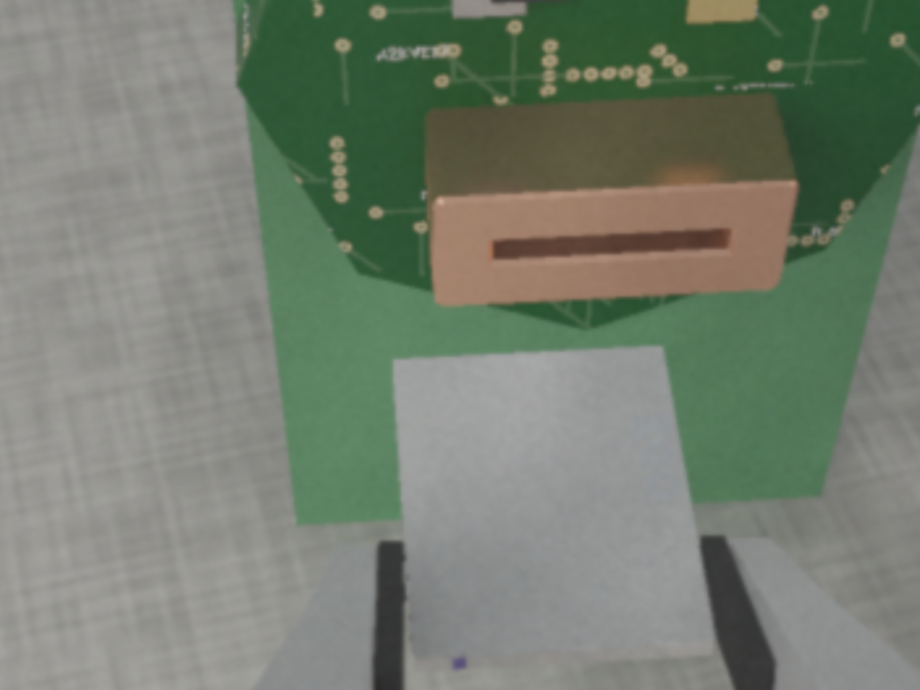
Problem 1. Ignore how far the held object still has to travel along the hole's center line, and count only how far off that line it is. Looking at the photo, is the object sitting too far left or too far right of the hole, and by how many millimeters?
Too far left, 9.6 mm
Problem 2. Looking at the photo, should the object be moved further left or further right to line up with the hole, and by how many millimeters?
Further right, 9.6 mm
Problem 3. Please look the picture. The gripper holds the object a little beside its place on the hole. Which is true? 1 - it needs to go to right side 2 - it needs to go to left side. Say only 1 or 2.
1
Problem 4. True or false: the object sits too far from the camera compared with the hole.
False
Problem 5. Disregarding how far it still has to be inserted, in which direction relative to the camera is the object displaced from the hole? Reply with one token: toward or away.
toward
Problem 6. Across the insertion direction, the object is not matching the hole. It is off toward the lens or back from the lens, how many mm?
Toward the lens, 14.3 mm.
